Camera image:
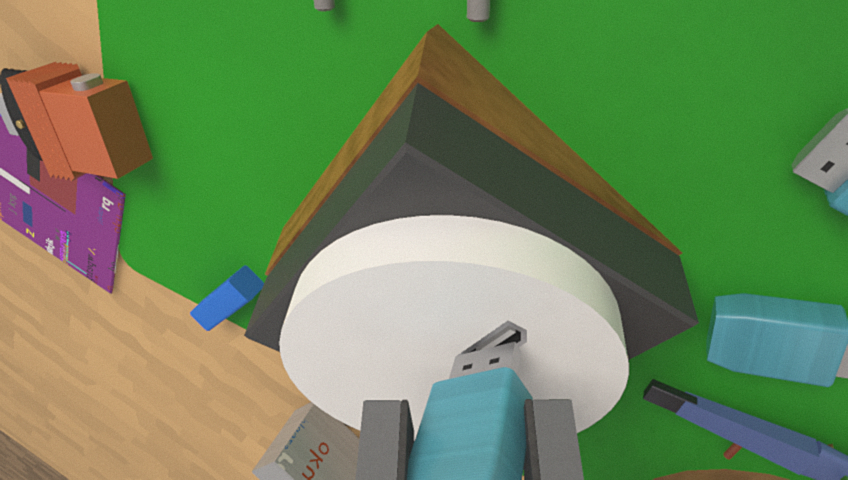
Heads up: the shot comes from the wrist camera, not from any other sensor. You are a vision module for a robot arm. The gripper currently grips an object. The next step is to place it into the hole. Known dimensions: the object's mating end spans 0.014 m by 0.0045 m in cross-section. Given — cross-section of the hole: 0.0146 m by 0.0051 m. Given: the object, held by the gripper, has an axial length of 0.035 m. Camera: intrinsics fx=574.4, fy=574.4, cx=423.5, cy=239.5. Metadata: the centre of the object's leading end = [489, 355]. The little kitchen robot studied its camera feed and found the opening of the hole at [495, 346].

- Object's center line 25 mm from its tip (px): [465, 463]
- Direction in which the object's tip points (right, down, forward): [0.26, -0.58, 0.77]
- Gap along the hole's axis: 1 mm
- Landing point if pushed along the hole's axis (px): [490, 349]
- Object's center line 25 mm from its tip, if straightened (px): [486, 477]
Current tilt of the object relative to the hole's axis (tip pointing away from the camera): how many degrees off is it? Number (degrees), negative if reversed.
+9
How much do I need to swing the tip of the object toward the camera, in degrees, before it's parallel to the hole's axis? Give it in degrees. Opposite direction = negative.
+9
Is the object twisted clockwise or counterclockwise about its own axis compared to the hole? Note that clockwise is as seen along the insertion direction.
Clockwise
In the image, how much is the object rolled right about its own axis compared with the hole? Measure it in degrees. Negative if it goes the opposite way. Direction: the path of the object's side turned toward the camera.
+21
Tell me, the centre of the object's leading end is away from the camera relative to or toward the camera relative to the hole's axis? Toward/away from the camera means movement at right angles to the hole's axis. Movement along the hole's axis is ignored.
Away
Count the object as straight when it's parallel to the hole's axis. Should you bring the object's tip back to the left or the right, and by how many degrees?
The left, 9°
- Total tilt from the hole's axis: 12°
